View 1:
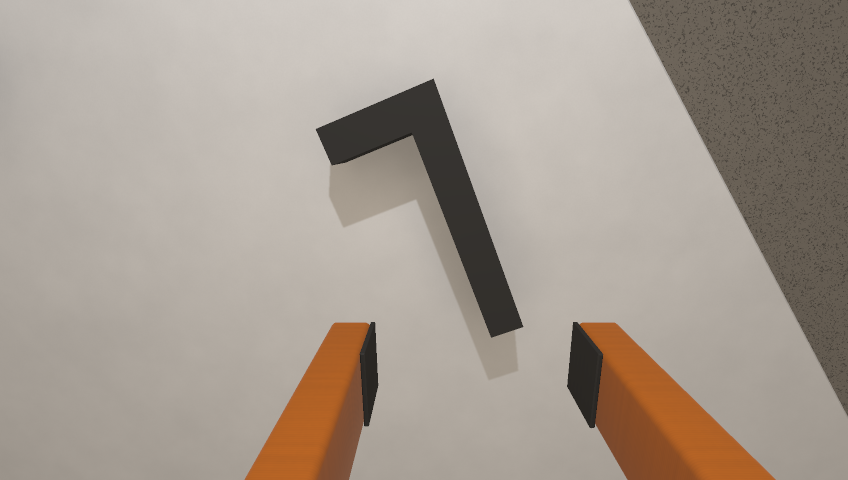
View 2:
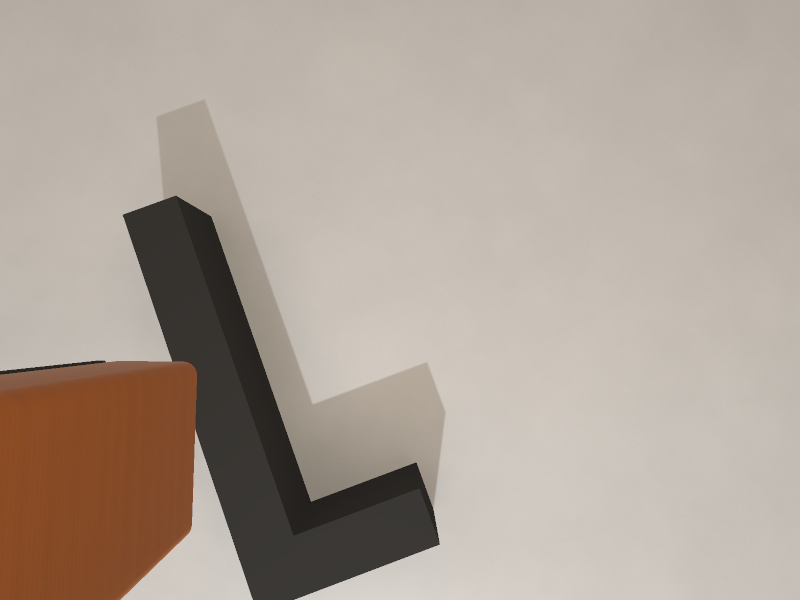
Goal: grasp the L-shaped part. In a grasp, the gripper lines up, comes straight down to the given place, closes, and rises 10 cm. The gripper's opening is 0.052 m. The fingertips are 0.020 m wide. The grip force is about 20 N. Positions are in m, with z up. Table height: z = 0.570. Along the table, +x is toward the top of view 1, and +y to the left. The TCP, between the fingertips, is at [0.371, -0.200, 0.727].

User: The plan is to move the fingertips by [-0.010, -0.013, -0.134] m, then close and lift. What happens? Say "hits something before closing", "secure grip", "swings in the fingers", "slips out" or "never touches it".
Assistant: secure grip

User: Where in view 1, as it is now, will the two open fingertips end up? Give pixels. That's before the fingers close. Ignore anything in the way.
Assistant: [430, 252] and [514, 251]

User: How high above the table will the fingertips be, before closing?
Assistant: 0.024 m

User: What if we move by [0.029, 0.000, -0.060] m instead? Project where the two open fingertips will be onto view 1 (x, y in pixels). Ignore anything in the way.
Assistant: [396, 211] and [524, 210]

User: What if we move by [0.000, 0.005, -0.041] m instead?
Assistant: [380, 296] and [518, 296]

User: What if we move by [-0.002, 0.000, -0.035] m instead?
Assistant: [391, 308] and [535, 308]

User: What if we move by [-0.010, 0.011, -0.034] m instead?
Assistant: [361, 327] and [503, 328]
